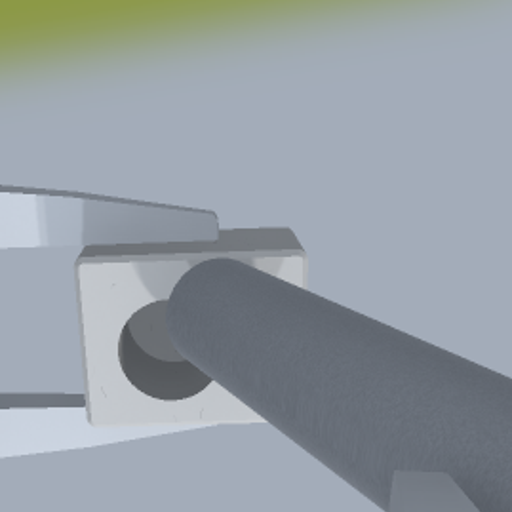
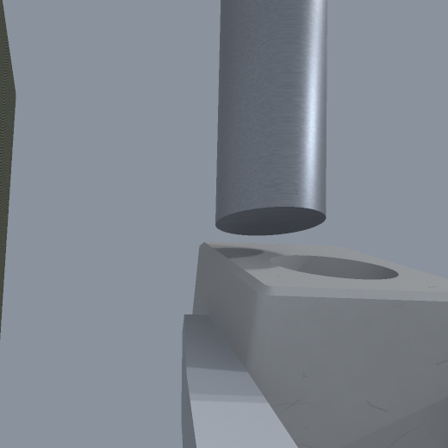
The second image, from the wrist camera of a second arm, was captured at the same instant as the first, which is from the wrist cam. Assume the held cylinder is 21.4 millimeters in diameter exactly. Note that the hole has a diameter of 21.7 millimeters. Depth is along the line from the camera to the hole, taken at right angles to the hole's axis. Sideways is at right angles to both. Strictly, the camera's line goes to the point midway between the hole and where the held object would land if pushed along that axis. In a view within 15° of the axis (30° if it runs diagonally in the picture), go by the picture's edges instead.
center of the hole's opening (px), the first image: (170,351)
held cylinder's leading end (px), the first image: (217,313)
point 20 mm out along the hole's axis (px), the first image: (167,383)
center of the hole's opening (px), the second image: (330,265)
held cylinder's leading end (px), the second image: (267,223)
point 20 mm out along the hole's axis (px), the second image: (353,154)
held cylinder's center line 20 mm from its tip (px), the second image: (269,130)
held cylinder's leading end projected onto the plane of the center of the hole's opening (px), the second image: (263,254)
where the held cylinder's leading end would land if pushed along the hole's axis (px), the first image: (216,304)

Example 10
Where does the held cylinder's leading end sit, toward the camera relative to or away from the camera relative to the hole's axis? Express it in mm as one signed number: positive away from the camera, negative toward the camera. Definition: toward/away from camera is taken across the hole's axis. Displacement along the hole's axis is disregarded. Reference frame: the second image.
4.9

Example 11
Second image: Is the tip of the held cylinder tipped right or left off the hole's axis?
right

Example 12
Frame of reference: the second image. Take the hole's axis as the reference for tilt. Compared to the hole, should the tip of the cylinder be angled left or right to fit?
Left.

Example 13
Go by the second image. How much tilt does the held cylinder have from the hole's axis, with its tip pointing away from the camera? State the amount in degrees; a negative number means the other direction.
-20

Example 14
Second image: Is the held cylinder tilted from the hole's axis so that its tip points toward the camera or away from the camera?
toward
